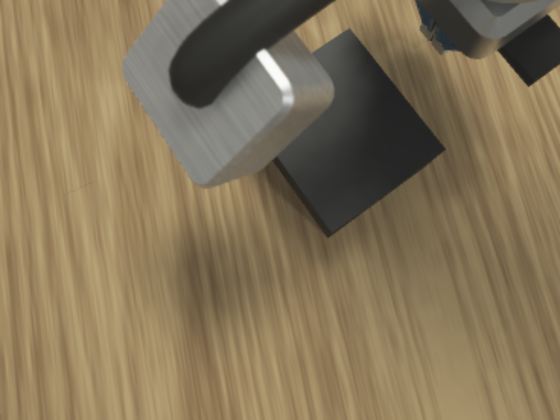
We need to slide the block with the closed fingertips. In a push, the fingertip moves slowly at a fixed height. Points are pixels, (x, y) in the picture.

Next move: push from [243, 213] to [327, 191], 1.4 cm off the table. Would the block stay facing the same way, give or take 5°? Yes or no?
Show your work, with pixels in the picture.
In the picture, it goes mostly right.
The center of mass is at [338, 136].
The push's line passes below the center of mass.
Pushing right, below the center of mass, turns it counterclockwise.
Answer: No
